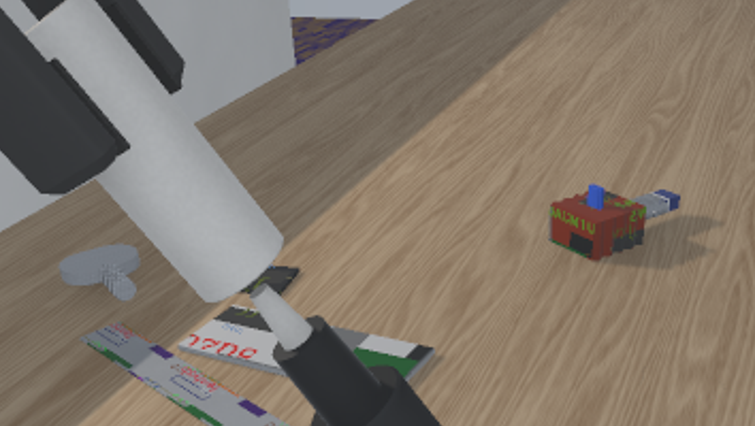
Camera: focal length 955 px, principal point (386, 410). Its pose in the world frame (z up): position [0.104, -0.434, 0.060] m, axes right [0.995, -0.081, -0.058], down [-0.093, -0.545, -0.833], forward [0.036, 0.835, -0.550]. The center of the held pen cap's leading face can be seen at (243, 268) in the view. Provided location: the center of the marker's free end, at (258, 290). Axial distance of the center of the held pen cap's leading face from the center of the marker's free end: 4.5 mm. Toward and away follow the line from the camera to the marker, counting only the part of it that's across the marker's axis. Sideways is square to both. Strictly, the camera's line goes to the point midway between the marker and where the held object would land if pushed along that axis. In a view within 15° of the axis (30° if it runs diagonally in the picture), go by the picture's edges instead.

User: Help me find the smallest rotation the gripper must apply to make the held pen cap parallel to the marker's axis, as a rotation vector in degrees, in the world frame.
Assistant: [0, 0, 0]

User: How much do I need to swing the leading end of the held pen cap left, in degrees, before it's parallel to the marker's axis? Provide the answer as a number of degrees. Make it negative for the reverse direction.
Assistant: 0

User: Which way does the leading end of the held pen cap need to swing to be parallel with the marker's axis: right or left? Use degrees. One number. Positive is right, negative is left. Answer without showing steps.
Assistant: 0

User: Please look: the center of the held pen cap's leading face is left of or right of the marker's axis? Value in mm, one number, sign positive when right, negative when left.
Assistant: 0.5

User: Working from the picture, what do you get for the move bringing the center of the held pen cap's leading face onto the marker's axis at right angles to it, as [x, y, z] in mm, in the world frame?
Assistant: [-0.5, 0.0, -0.3]

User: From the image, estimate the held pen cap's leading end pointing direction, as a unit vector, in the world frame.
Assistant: [0.51, 0.00, -0.86]

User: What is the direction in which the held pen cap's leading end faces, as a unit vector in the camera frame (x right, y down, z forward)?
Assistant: [0.55, 0.67, 0.49]

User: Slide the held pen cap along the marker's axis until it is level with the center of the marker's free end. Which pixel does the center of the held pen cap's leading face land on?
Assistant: (261, 289)

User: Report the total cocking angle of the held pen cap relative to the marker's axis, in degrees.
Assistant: 0
